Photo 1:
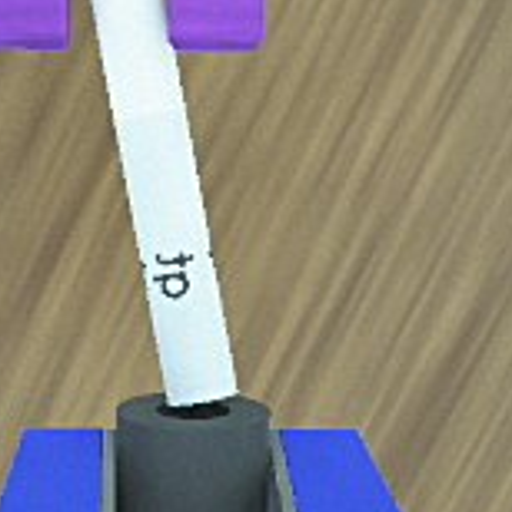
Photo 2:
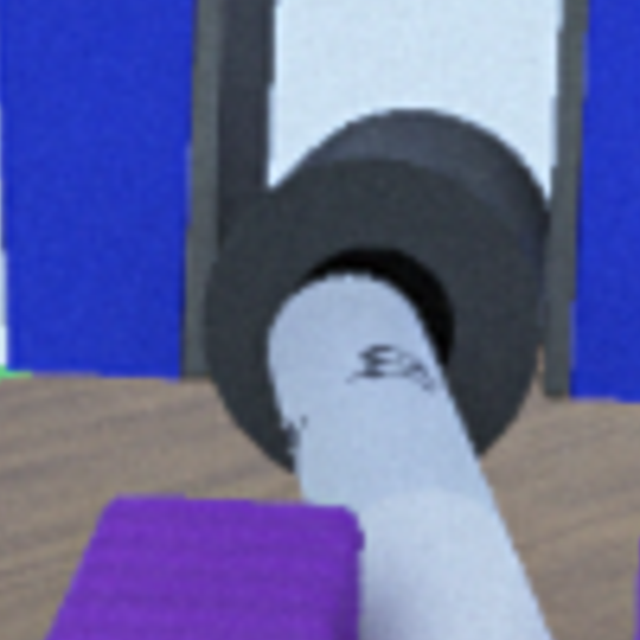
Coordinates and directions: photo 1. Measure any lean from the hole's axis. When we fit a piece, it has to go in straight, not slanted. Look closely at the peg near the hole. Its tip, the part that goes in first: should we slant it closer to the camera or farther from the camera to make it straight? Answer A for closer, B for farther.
B
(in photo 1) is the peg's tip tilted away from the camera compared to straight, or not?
no
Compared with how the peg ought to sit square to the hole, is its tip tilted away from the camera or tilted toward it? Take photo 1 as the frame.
Toward it
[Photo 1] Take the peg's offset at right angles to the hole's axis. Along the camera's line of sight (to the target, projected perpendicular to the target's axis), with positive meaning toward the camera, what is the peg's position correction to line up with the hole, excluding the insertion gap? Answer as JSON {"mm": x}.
{"mm": 1.1}
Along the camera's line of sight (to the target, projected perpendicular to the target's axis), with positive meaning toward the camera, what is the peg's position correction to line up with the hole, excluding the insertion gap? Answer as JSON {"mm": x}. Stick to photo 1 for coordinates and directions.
{"mm": 1.1}
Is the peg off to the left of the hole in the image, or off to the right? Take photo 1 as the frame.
It's off to the right.
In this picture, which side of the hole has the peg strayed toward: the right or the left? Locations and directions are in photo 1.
It has strayed toward the right.
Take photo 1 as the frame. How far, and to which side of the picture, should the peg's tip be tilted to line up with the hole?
11.6° to the left
